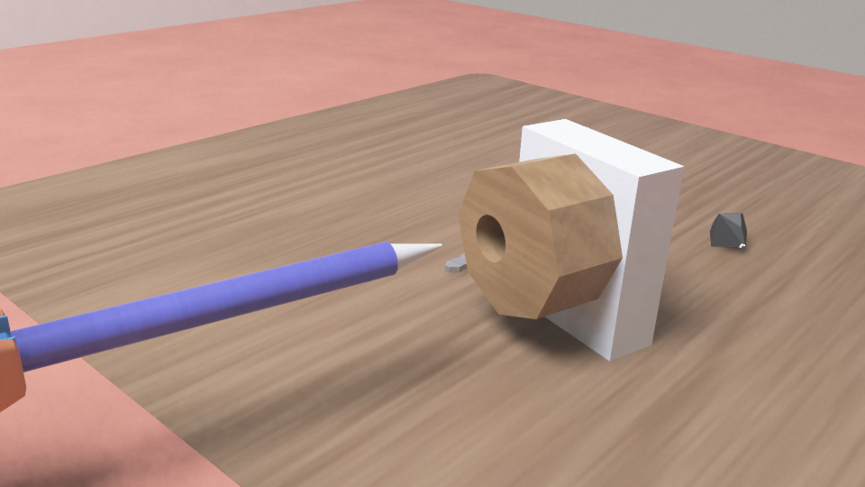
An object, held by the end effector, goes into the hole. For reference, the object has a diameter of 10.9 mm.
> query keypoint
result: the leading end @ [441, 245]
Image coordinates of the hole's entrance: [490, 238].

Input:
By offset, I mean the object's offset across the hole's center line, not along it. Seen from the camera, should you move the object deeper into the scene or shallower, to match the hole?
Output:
Deeper
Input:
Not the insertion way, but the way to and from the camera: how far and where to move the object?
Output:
11 mm farther from the camera
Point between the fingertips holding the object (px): [16, 350]
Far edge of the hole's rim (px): [477, 241]
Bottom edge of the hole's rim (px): [496, 262]
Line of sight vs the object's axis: 59°
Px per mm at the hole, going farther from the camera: 1.6
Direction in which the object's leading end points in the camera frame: [0.83, -0.21, 0.51]
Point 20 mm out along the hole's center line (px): [444, 250]
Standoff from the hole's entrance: 27 mm
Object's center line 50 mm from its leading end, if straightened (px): [302, 280]
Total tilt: 0°
